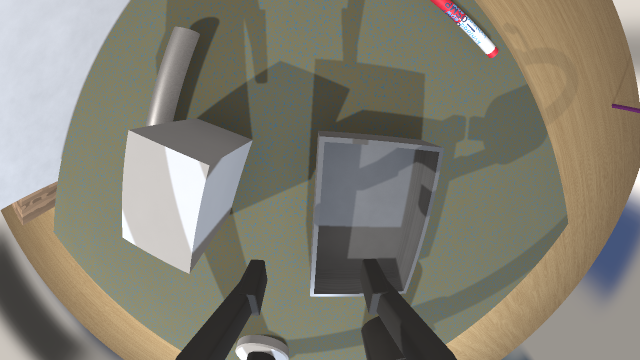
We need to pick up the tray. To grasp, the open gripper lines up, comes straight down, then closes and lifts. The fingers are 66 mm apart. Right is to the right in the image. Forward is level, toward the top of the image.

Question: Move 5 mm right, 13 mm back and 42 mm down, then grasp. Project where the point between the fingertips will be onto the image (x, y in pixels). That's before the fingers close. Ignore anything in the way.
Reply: (318, 252)

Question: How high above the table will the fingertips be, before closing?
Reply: 52 mm

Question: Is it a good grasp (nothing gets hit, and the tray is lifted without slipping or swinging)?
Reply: No
